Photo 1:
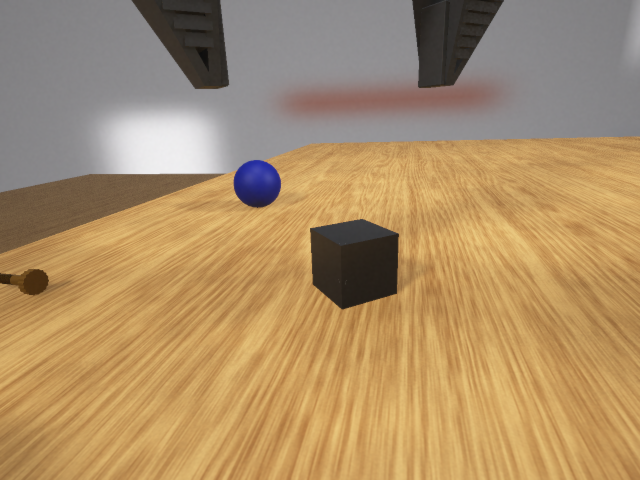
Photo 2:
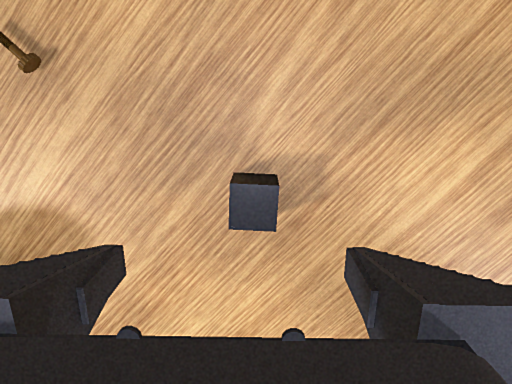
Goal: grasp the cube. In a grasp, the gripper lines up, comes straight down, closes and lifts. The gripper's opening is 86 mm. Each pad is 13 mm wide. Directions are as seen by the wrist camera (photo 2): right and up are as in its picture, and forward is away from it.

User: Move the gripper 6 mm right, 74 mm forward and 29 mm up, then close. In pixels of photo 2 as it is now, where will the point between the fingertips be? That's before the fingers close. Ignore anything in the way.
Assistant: (251, 188)

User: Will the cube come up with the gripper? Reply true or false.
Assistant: true

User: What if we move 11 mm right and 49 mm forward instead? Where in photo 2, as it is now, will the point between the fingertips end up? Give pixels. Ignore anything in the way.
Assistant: (261, 241)

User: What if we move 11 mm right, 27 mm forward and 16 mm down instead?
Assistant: (261, 281)

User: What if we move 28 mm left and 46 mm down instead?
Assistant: (161, 377)

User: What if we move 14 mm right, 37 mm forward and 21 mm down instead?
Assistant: (267, 286)

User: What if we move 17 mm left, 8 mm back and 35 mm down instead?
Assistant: (187, 360)

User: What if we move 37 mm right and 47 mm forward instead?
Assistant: (309, 242)

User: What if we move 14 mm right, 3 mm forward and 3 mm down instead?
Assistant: (269, 266)
